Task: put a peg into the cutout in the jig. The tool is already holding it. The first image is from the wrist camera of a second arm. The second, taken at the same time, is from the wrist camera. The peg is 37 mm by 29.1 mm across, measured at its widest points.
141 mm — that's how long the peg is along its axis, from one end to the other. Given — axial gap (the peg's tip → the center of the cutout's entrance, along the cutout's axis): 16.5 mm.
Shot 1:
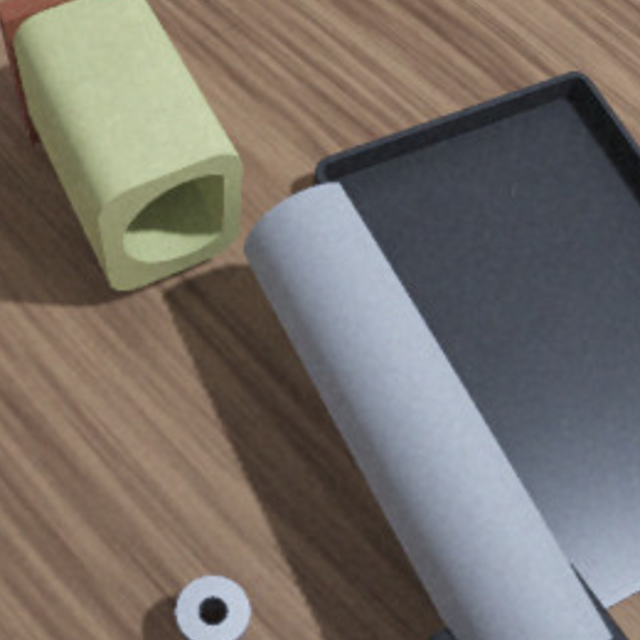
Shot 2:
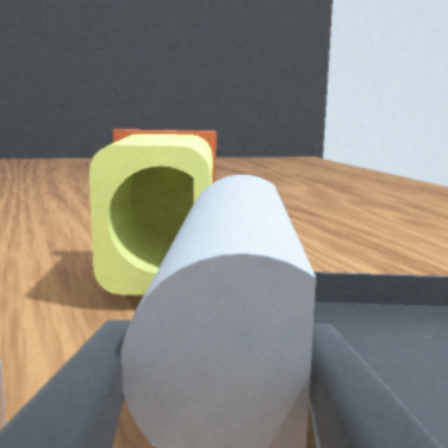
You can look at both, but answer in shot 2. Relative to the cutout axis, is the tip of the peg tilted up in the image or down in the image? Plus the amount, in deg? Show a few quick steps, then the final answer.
Tip at (241, 229)
50 mm back along its center line: (241, 258)
If it were straight, that would be at (246, 263)
The difference has a component of 5.0 px up in the image
At about 3.56 px/mm, that's 5.0 / 3.56 = 1.4 mm
Its rear end leans asin(1.4 / 50) = 2° that way, so its tip points down in the image
Answer: Down, 2°

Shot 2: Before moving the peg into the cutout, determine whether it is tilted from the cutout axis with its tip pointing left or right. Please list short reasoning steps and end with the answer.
Tip at (241, 229)
50 mm back along its center line: (241, 258)
If it were straight, that would be at (246, 263)
The difference has a component of 4.8 px left
At about 3.63 px/mm, that's 4.8 / 3.63 = 1.3 mm
Its rear end leans asin(1.3 / 50) = 1° that way, so its tip points right
Answer: Right

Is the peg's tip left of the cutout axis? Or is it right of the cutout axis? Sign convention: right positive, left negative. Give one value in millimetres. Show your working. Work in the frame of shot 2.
Tip at (241, 229), cutout at (161, 221)
Gap along the axis ≈ 16.5 mm
Pushed straight in, it lands at (240, 221)
Its miss has a component of 78.7 px right
Scale that way ≈ 2.74 px/mm
Offset = 78.7 / 2.74 = 28.7 mm
Answer: 28.7

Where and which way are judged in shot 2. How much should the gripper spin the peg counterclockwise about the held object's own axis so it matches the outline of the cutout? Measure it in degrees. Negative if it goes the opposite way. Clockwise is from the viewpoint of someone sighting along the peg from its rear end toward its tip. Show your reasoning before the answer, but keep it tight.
Across its tip, its midline runs from (199, 229) to (284, 230)
Matched to the cutout, that would run from (199, 229) to (284, 230)
So it's rolled about 0°
Answer: 0

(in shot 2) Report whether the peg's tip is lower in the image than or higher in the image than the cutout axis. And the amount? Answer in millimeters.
Lower, 0.2 mm
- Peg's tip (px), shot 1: (302, 226)
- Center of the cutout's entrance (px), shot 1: (186, 219)
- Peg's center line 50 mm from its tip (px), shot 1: (385, 370)
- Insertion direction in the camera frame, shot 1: [-0.44, -0.75, 0.49]
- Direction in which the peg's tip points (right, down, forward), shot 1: [-0.42, -0.75, 0.52]
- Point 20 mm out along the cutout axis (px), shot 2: (156, 231)
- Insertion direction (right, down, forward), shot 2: [0.00, -0.32, 0.95]
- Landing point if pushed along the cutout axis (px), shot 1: (275, 182)

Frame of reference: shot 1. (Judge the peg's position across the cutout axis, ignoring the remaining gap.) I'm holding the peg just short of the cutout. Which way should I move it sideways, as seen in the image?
Left.

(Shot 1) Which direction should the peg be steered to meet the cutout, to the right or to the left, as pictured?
It should be steered to the left.
